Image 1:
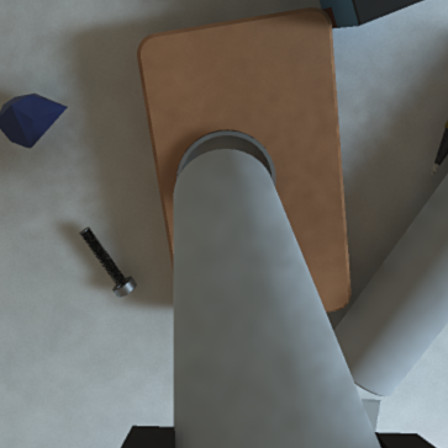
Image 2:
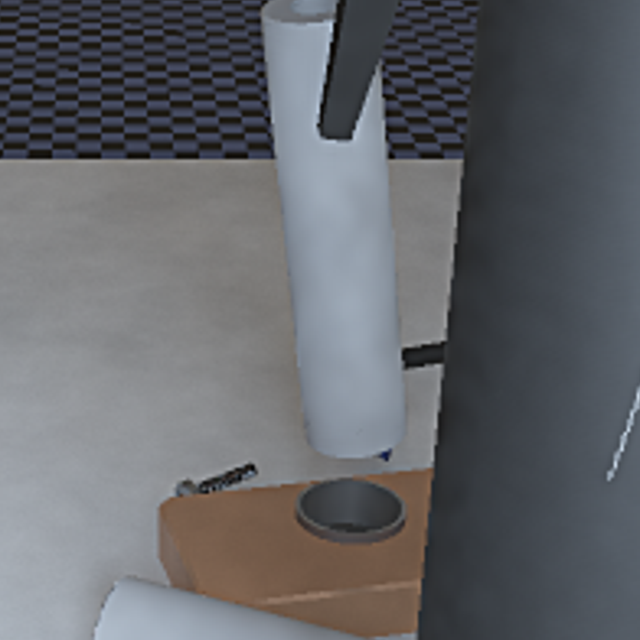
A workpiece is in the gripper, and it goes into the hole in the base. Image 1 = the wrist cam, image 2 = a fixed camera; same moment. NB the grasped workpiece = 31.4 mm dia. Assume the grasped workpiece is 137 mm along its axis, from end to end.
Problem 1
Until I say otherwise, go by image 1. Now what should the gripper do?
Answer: Tilt the workpiece's rear end 8° toward the top of the picture, pivoting on its tip. Shift the workpiece 2 mm right. Then guide it straight in.
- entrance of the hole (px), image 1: (226, 180)
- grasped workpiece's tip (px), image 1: (223, 197)
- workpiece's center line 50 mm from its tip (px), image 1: (239, 276)
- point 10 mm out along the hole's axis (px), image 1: (227, 187)
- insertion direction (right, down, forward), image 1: [0.02, -0.31, 0.95]
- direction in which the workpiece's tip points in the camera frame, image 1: [0.00, -0.45, 0.89]
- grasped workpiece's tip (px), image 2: (356, 431)
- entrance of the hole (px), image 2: (350, 505)
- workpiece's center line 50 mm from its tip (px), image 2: (343, 287)
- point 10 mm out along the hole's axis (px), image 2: (353, 478)
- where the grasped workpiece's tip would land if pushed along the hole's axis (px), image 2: (350, 502)
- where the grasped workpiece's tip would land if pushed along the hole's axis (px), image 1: (219, 180)
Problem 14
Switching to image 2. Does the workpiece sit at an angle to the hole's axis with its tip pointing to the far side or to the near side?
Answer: far side
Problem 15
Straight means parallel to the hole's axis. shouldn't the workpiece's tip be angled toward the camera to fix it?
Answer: yes
